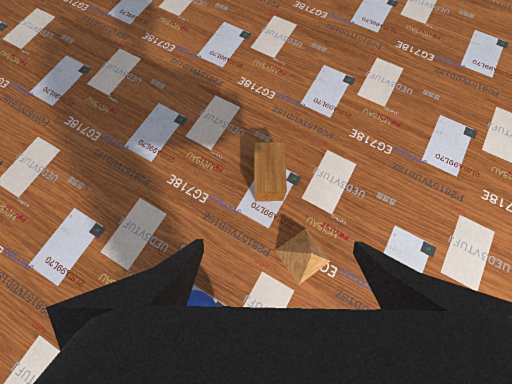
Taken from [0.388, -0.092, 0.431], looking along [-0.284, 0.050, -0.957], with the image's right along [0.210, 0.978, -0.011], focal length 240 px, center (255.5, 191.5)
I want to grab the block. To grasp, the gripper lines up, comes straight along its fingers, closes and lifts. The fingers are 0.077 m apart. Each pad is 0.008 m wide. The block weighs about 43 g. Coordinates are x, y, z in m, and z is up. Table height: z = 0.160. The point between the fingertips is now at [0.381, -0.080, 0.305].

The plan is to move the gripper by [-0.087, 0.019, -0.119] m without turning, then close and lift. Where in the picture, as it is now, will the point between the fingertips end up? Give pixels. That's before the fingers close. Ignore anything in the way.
[267, 170]

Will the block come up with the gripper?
Yes.
